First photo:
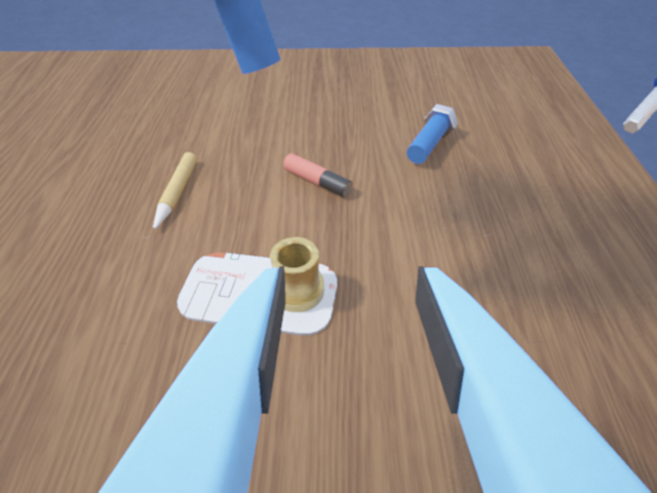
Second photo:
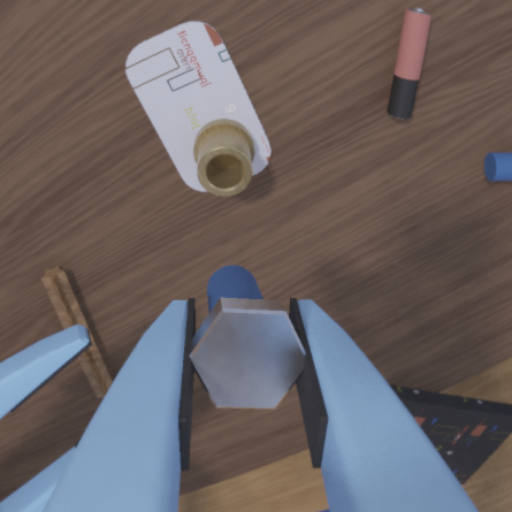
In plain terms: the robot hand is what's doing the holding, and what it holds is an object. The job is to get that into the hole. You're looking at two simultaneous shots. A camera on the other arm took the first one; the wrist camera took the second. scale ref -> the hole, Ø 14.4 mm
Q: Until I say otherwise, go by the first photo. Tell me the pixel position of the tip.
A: (261, 66)
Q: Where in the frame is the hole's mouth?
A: (294, 254)
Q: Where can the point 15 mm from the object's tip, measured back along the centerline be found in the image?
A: (242, 13)
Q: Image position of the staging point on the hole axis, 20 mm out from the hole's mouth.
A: (291, 219)
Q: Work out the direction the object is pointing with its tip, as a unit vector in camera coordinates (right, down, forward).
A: [0.30, 0.81, 0.51]
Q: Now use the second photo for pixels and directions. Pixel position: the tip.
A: (232, 289)
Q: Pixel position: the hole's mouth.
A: (224, 172)
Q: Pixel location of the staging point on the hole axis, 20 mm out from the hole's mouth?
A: (225, 197)
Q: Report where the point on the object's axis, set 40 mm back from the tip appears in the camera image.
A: (247, 349)
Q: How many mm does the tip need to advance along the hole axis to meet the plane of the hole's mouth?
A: 80 mm
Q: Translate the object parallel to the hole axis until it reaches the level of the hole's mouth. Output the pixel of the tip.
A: (226, 157)
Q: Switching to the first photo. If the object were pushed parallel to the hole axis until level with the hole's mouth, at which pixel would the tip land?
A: (283, 247)
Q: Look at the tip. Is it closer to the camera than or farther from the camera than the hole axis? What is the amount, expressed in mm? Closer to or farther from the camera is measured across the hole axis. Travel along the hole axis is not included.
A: Farther, 5 mm
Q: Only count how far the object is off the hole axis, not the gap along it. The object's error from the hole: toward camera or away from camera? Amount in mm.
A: Away from camera, 5 mm.
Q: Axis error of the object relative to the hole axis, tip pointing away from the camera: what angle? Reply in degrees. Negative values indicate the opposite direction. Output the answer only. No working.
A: -16
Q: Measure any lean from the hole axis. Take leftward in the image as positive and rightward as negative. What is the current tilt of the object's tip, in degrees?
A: -15°
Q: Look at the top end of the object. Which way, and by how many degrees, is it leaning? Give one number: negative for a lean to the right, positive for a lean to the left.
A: +15°
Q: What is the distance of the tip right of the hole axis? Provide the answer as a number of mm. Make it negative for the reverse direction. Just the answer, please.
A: -4
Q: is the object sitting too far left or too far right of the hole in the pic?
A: too far left
